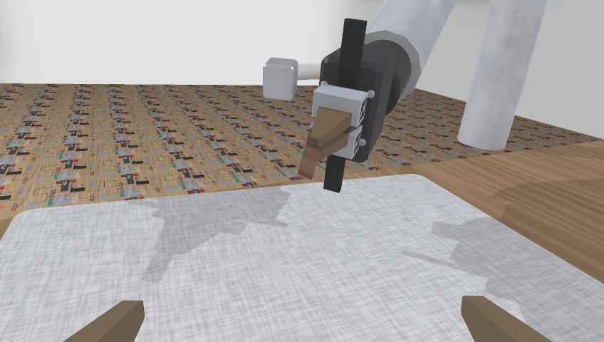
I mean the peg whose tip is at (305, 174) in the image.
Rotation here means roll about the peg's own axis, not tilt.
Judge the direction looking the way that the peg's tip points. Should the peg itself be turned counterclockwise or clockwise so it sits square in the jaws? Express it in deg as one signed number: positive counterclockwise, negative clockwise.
-19
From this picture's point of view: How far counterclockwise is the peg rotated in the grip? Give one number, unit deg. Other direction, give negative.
-19
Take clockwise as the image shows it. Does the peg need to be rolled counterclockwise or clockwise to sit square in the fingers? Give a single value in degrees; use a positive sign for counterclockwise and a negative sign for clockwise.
19
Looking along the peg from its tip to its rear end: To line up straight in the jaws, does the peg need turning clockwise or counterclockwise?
counterclockwise
